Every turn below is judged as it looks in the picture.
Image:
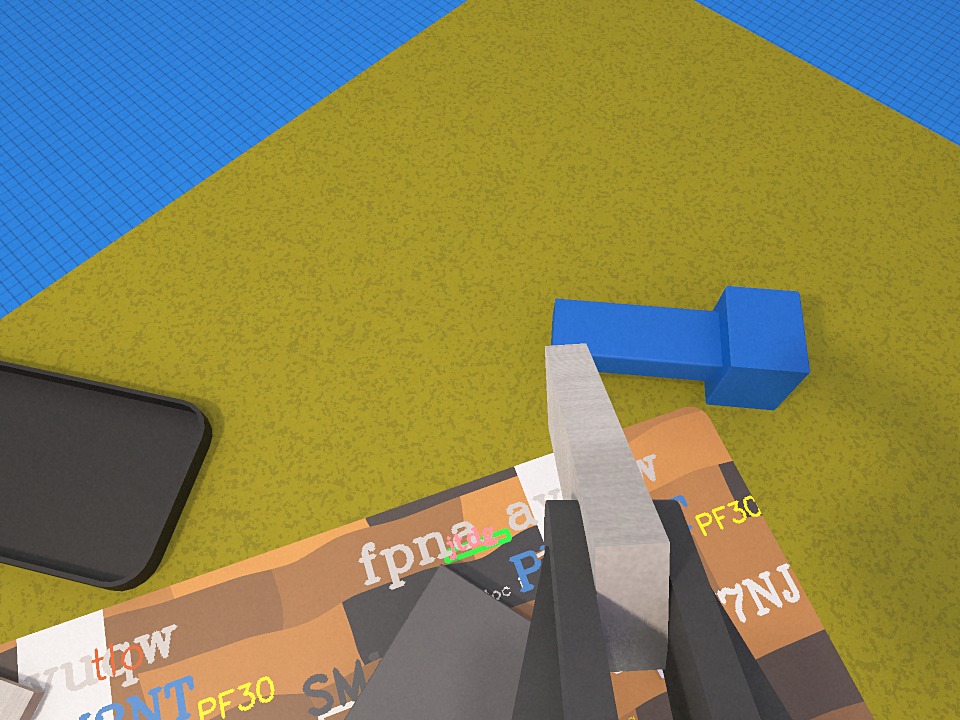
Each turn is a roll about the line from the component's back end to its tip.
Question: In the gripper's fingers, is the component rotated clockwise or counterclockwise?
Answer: counterclockwise
